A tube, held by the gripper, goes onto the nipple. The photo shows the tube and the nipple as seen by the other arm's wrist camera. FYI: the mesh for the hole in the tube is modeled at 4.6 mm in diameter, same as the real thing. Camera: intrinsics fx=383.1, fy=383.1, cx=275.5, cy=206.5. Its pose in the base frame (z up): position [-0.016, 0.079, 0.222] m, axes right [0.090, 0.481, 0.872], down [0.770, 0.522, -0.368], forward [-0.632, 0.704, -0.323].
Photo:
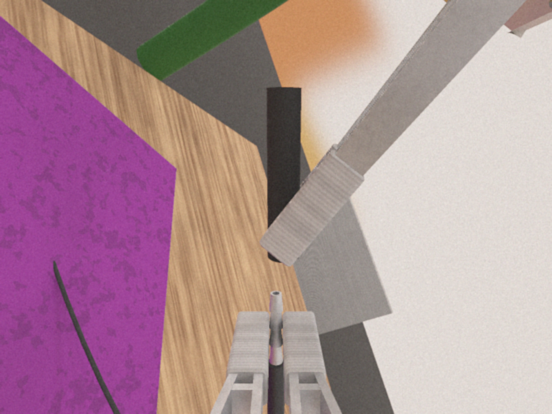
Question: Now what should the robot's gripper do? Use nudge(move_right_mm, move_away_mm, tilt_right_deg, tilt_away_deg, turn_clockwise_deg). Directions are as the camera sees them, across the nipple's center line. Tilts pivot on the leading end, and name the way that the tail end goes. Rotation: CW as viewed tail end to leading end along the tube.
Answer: nudge(-2.1, -1.6, 0, 0, 0)
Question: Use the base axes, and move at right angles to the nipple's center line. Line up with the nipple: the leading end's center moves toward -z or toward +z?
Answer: -z
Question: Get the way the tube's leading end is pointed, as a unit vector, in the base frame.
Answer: [0.59, 0.68, -0.44]
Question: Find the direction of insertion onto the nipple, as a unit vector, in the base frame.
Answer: [0.59, 0.68, -0.44]
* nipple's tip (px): (276, 293)
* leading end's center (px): (283, 257)
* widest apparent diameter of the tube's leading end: 31 px
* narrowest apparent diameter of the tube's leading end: 12 px
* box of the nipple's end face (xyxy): [270, 290, 281, 295]
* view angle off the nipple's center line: 63°
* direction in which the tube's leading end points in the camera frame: [0.00, 0.97, 0.25]
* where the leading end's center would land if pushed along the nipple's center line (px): (283, 290)
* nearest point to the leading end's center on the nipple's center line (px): (276, 259)
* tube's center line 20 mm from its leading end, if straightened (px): (283, 190)
